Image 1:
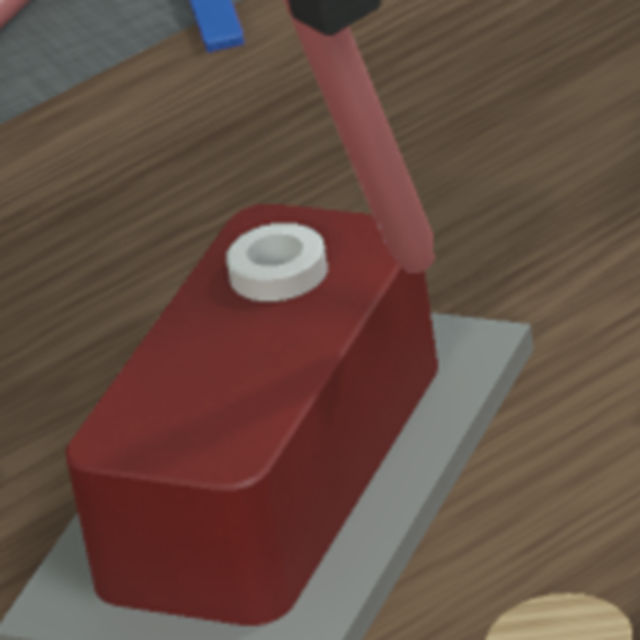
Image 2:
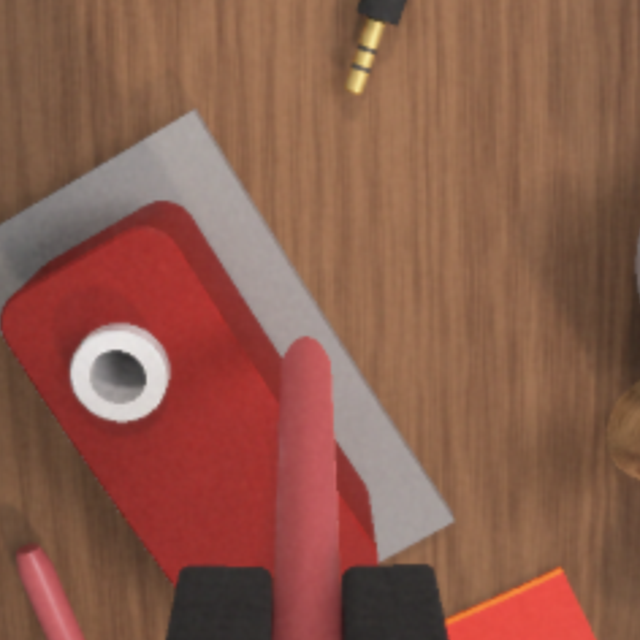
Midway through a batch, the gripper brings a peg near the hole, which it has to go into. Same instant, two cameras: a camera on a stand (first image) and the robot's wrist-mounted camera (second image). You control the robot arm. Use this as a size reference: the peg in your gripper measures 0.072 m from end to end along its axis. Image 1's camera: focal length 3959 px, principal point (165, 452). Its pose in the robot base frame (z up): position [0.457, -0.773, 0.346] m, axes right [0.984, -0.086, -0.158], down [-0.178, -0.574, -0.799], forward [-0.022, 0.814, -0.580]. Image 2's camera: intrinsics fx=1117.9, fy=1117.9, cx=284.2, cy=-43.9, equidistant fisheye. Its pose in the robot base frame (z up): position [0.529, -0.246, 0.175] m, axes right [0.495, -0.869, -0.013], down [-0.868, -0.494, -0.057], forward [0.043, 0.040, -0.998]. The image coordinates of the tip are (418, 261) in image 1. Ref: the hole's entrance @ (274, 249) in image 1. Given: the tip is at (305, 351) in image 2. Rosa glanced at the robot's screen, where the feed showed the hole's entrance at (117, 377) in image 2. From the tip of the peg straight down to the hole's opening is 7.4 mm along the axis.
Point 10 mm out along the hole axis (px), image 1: (265, 196)
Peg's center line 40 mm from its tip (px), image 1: (337, 65)
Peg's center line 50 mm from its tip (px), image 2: (306, 570)
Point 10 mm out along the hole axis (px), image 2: (107, 397)
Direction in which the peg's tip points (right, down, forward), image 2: [0.01, -0.17, 0.99]
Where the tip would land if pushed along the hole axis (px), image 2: (305, 337)
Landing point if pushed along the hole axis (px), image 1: (424, 301)
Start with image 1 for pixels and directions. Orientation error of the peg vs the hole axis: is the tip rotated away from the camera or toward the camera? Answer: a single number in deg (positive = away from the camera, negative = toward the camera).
+7
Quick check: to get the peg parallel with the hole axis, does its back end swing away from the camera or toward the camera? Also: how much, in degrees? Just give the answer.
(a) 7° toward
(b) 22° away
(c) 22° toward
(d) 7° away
d
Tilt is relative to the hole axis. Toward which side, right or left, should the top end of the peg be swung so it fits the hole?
right
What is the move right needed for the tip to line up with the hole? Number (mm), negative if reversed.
-21.6
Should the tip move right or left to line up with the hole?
Left
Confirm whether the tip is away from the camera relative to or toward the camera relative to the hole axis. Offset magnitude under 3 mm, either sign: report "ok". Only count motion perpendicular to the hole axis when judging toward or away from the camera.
Toward
